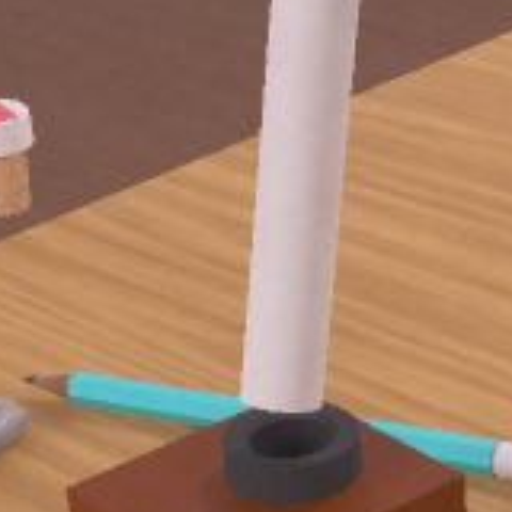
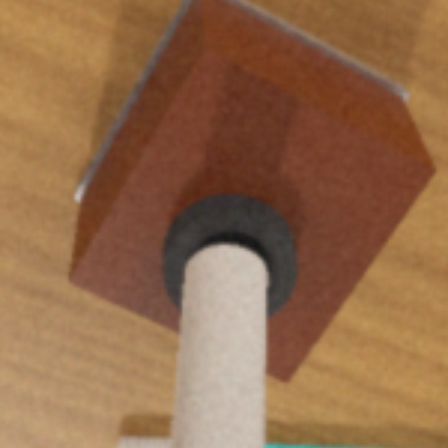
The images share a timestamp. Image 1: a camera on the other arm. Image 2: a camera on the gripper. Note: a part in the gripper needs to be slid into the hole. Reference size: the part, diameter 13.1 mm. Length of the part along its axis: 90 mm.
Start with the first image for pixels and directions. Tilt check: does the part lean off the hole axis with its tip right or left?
Left

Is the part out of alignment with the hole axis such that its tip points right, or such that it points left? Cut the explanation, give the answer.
Left

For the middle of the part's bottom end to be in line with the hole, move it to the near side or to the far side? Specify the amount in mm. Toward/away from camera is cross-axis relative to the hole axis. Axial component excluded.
Far side, 4.1 mm

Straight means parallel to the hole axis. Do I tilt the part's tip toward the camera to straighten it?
No.

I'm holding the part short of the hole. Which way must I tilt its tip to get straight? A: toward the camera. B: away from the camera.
B

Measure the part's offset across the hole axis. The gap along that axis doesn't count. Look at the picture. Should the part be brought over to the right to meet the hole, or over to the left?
right
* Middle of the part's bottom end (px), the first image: (281, 401)
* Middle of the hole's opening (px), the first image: (290, 433)
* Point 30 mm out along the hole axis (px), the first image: (271, 264)
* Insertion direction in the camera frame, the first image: [0.06, 0.83, 0.56]
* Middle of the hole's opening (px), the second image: (230, 272)
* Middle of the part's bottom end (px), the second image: (226, 274)
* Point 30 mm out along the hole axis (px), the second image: (239, 371)
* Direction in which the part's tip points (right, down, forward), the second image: [0.05, -0.69, 0.72]
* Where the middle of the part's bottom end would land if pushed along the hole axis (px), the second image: (224, 250)
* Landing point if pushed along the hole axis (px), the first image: (286, 446)

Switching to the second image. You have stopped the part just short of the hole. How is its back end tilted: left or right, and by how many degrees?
Left, 6°
